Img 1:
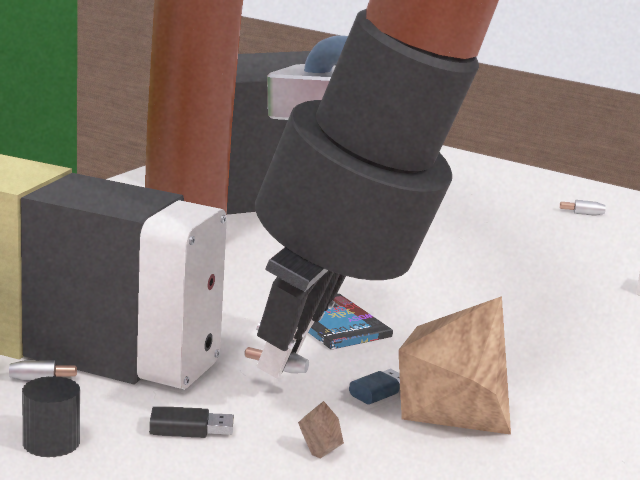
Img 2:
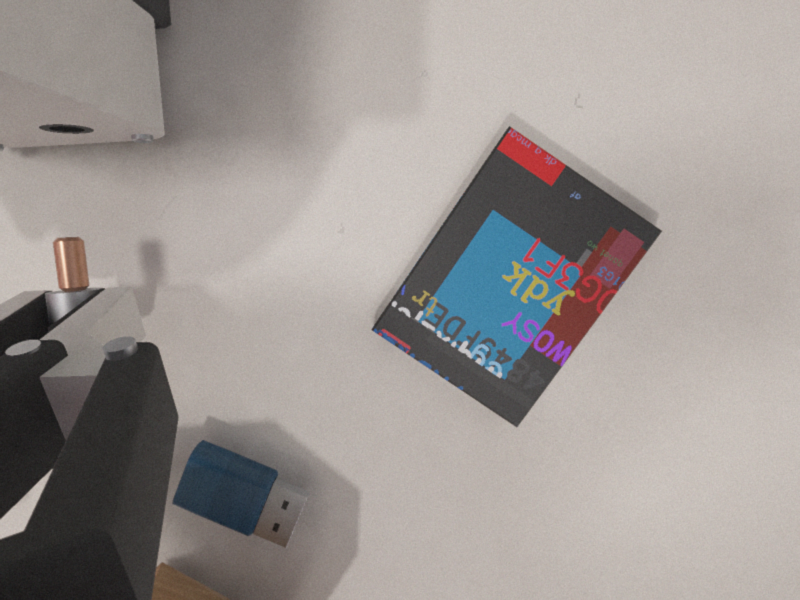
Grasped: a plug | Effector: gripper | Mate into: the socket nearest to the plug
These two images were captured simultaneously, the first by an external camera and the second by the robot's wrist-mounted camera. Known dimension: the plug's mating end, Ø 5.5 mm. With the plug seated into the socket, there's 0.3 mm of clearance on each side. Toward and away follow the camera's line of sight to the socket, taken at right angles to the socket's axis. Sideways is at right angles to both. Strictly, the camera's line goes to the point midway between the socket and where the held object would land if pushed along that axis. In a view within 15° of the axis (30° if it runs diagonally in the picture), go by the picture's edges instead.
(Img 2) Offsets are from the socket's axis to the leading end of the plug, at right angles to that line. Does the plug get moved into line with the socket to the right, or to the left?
right
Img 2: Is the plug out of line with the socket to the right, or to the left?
left
